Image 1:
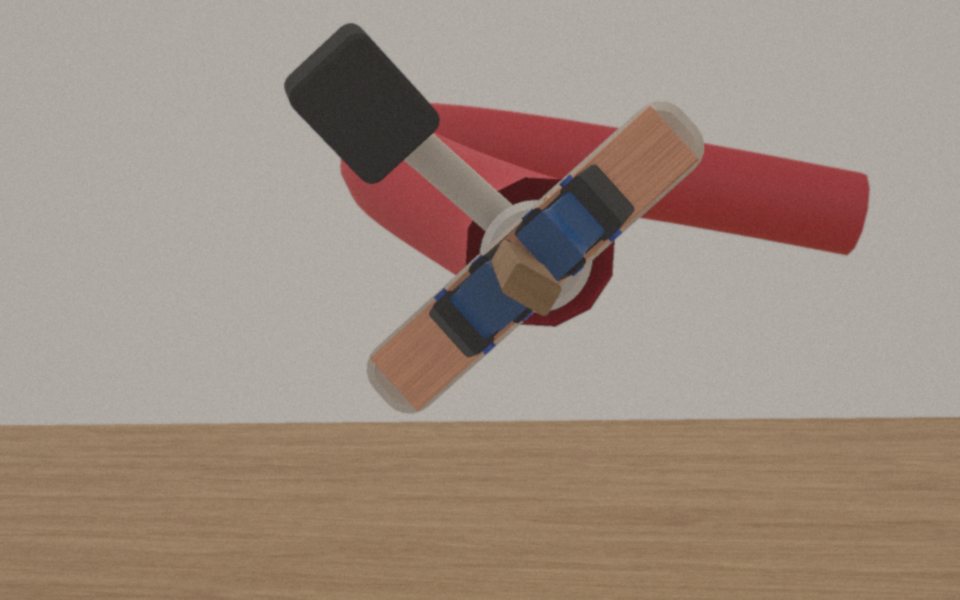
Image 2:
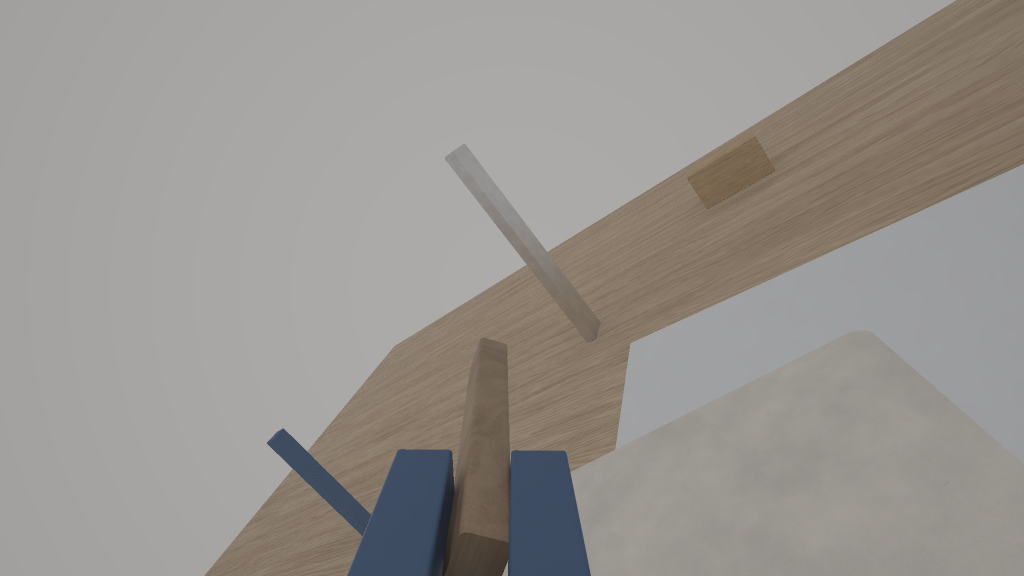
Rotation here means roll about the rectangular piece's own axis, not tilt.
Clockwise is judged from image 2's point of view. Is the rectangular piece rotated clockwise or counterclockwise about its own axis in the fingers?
clockwise

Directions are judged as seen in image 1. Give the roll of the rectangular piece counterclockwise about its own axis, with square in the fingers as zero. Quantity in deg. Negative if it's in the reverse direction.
18

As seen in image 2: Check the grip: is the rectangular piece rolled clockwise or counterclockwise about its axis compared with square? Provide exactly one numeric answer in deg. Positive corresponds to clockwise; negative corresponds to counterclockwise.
18

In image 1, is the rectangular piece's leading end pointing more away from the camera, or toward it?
toward
